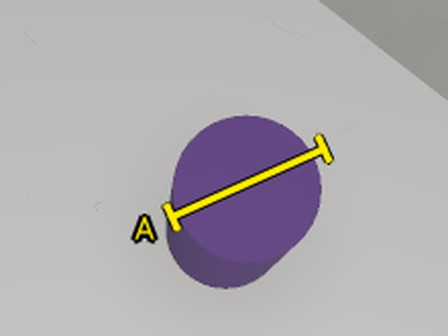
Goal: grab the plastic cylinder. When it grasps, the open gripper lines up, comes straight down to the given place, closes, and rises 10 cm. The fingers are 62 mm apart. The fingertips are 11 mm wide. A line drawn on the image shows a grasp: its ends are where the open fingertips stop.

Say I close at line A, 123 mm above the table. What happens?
The fingers miss it, and close on air.
